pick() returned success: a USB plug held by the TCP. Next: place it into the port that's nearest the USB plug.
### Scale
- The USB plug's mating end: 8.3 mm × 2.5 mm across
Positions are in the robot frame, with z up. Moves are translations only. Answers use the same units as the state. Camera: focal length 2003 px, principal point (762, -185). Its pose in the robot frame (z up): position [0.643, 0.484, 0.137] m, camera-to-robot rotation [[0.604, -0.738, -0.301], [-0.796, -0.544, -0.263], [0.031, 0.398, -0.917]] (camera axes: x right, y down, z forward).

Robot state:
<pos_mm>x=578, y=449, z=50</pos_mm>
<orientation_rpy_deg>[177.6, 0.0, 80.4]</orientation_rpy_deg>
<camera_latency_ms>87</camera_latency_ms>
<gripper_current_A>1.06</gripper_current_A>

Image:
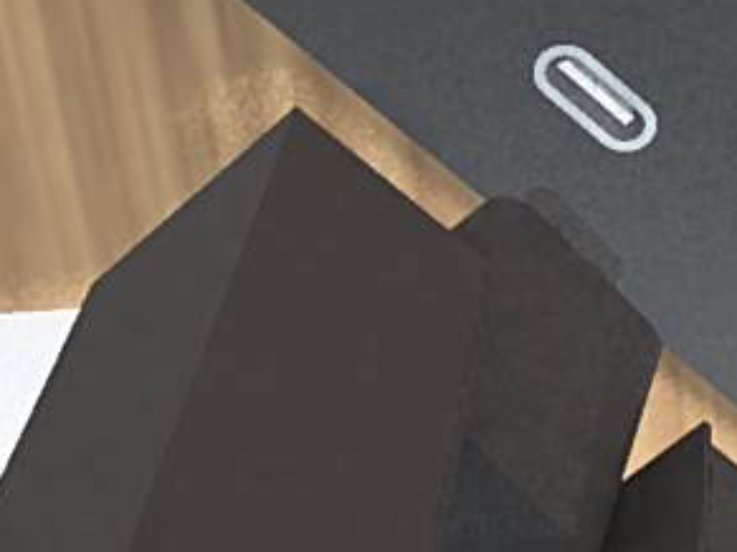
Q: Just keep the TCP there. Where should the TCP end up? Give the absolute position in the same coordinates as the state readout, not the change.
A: x=578, y=449, z=50
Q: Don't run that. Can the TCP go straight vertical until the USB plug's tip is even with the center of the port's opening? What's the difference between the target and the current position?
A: x=0, y=0, z=-15
